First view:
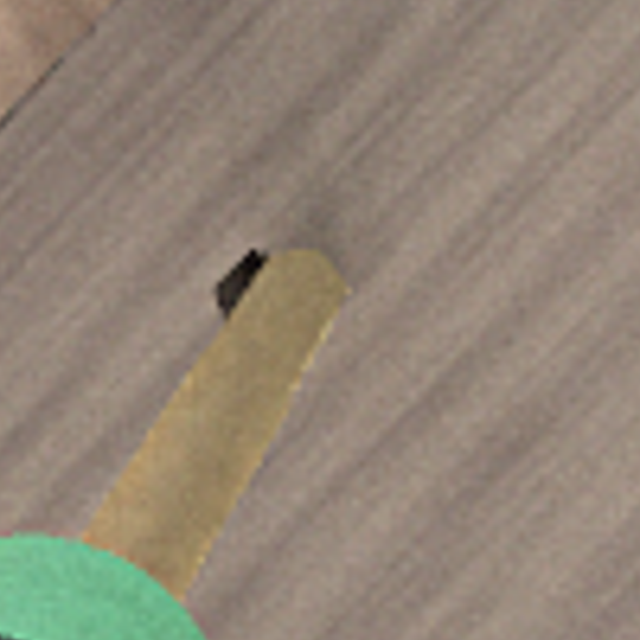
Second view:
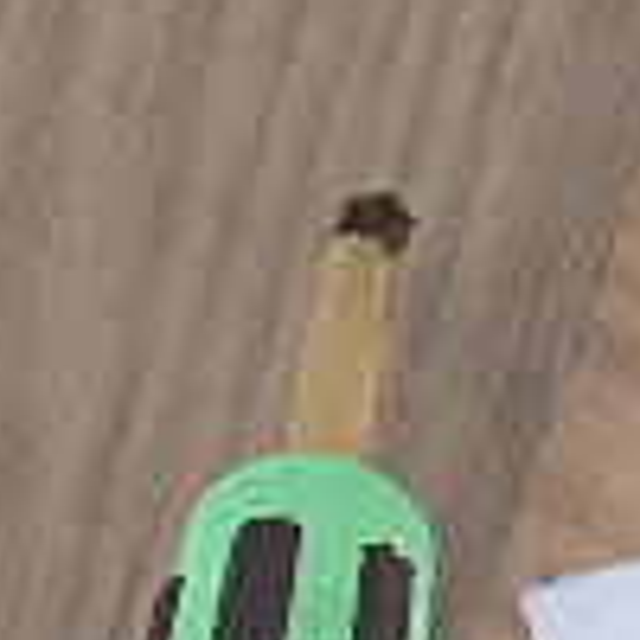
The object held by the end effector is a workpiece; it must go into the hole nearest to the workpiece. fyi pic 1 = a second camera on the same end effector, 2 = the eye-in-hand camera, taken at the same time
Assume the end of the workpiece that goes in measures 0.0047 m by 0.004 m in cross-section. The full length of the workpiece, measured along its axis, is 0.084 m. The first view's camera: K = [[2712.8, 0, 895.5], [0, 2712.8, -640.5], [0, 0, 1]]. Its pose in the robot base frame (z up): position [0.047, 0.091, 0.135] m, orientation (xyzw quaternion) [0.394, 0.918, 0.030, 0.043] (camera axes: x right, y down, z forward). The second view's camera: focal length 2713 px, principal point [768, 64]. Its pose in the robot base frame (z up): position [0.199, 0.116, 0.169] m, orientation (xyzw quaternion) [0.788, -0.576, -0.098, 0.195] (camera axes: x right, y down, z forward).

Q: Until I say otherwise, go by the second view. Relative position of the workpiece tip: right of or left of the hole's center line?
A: Left

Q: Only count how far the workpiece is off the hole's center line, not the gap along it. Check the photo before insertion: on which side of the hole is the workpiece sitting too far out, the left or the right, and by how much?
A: The left, 1.0 mm

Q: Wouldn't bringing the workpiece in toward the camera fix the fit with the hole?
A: Yes

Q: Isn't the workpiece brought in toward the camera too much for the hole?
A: No

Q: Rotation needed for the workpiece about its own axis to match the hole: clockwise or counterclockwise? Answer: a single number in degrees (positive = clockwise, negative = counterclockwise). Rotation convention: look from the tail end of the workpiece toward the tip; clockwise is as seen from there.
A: 20

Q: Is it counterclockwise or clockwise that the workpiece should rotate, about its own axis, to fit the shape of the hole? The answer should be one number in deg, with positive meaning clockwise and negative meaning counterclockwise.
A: 20
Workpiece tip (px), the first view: [302, 288]
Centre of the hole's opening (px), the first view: [266, 301]
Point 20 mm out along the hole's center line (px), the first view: [128, 512]
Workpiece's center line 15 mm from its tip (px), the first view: [206, 444]
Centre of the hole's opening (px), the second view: [376, 226]
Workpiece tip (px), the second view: [355, 261]
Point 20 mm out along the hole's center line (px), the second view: [355, 386]
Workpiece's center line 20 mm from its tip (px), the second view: [330, 421]
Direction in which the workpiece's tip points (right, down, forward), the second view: [-0.06, -0.41, 0.91]
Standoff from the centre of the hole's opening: 1.1 mm
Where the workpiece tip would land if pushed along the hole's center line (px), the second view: [356, 253]
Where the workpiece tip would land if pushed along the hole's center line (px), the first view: [308, 278]

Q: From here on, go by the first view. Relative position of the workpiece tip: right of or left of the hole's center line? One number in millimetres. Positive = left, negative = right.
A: -2.1

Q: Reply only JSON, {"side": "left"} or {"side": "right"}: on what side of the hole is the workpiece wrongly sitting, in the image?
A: {"side": "right"}
